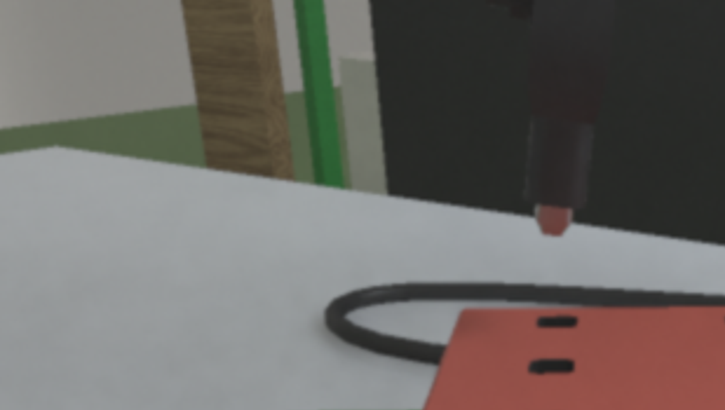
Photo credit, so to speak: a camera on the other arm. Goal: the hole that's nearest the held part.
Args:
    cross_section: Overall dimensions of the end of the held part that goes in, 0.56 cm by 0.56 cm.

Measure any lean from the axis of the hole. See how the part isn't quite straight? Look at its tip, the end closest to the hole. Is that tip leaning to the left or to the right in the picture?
Left

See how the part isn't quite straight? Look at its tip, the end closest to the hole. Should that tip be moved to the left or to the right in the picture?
Right

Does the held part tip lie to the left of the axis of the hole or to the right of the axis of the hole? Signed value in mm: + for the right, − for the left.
0

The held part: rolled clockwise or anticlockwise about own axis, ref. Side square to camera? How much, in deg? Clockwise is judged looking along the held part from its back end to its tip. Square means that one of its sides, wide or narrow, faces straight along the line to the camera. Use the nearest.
Hard to tell from this view: somewhere between 21° clockwise and 9° anticlockwise. A closer look or another angle would help.

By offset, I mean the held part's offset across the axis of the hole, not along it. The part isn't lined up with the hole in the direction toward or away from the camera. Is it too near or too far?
Too near

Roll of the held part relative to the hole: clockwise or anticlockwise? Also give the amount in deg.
Can't tell exactly from this view: somewhere between 15° clockwise and 16° anticlockwise. A closer look or another angle would help.
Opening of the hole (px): (557, 321)
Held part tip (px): (551, 233)
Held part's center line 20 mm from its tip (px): (564, 101)
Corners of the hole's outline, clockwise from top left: (538, 316), (577, 315), (576, 327), (536, 327)
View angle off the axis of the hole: 73°
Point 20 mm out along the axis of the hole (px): (552, 199)
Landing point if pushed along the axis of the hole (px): (555, 329)
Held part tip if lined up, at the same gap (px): (553, 226)
